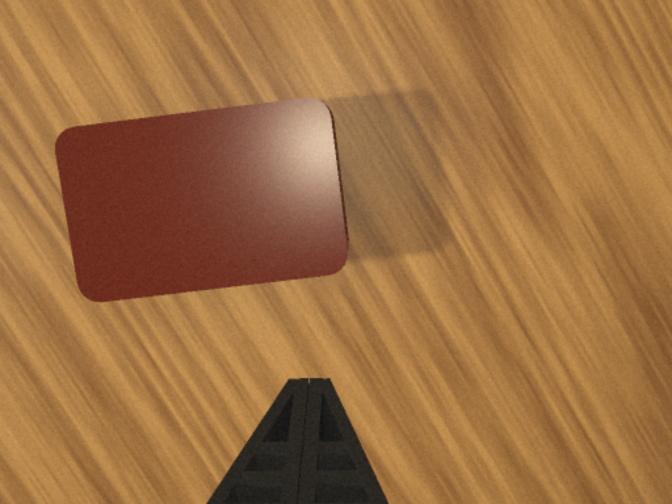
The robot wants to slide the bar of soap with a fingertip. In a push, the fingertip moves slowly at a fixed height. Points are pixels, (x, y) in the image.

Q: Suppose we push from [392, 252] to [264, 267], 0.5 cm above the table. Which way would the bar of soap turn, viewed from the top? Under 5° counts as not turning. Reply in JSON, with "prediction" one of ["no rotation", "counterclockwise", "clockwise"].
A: {"prediction": "clockwise"}

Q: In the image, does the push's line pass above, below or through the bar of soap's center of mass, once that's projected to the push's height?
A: Below it

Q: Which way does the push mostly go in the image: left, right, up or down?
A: left
